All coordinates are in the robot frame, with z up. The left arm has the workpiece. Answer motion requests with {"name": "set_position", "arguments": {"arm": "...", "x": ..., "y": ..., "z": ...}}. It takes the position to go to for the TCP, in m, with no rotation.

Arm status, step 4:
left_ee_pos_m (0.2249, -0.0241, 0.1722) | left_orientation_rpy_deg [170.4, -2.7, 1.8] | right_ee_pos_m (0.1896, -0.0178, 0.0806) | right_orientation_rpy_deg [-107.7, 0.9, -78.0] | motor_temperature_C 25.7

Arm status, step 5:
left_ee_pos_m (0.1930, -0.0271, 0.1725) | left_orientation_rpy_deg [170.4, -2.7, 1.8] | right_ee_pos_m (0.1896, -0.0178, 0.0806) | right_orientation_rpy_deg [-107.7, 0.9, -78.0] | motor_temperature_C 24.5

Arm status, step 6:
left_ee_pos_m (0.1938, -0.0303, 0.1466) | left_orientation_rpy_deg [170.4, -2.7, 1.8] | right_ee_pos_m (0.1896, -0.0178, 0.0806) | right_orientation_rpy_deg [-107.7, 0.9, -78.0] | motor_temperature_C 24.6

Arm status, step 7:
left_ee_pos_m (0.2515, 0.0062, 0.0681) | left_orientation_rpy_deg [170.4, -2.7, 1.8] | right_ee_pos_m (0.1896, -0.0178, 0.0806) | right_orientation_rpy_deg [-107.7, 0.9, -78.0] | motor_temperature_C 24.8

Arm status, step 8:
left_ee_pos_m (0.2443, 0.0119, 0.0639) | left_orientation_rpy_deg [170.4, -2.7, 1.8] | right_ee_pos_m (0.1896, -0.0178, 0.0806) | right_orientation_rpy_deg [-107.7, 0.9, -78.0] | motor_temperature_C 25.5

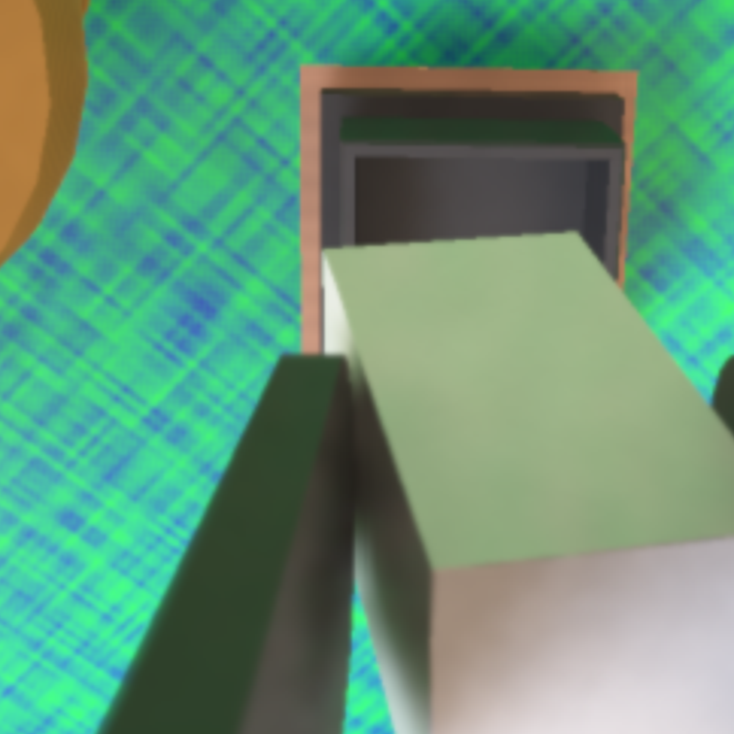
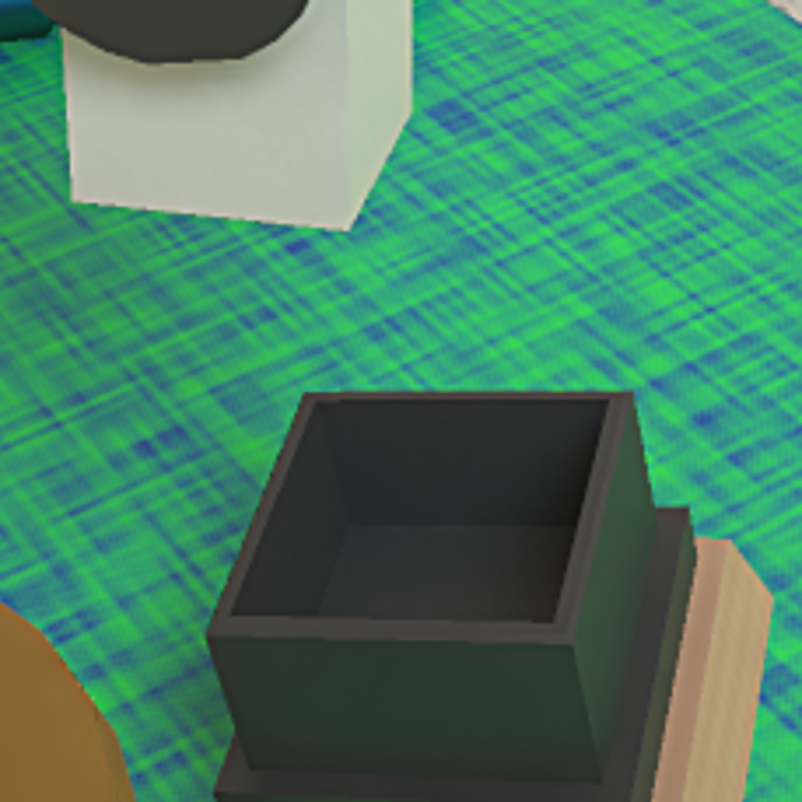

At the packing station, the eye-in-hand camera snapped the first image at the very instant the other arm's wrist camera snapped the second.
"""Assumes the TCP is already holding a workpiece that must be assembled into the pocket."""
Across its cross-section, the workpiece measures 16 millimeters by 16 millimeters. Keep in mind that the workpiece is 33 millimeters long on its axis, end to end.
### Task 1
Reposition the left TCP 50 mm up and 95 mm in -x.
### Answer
{"name": "set_position", "arguments": {"arm": "left", "x": 0.1493, "y": 0.0119, "z": 0.1139}}

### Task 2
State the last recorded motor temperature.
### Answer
25.5 C
